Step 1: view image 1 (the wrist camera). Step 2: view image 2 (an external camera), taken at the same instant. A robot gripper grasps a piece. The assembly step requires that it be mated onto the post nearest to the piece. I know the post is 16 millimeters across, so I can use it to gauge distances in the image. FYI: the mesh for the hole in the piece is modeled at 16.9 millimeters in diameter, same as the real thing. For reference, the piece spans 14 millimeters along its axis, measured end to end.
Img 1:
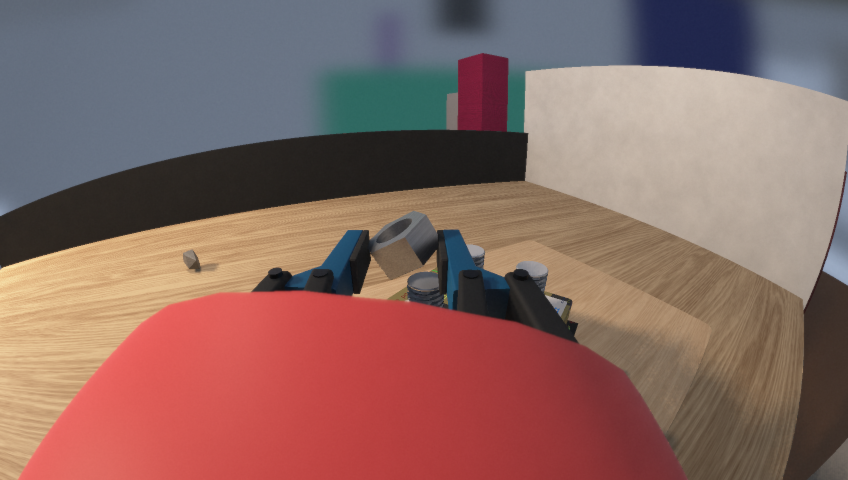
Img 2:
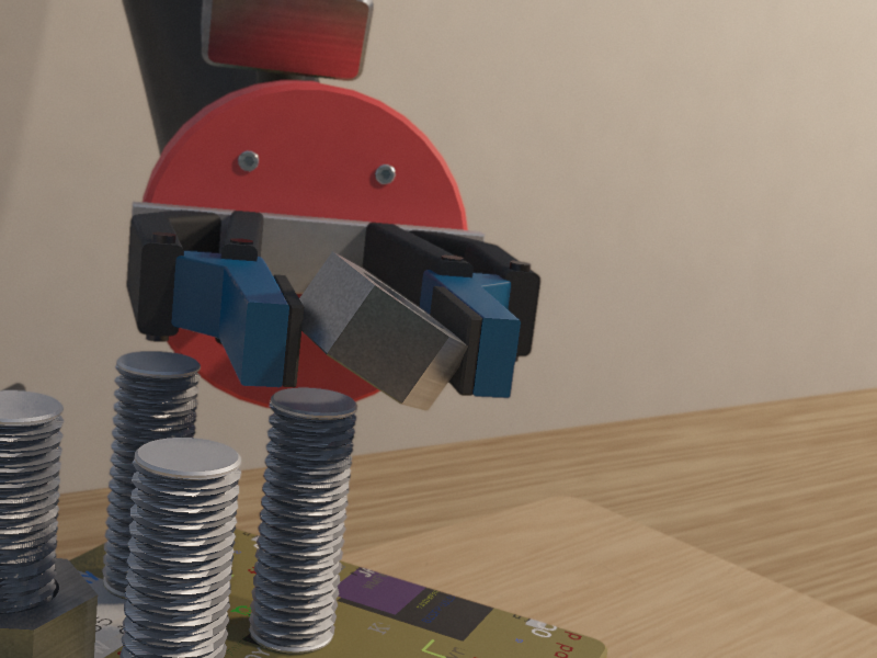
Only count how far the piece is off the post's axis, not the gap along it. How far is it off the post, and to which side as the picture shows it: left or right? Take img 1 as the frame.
6.0 mm to the left
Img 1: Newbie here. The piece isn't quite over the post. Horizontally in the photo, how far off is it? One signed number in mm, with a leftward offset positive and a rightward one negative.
+6.0 mm
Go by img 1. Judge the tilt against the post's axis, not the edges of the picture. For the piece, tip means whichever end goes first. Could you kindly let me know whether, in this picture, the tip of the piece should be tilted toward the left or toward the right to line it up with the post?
The tip should be tilted toward the left.
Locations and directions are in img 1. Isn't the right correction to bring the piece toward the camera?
Yes
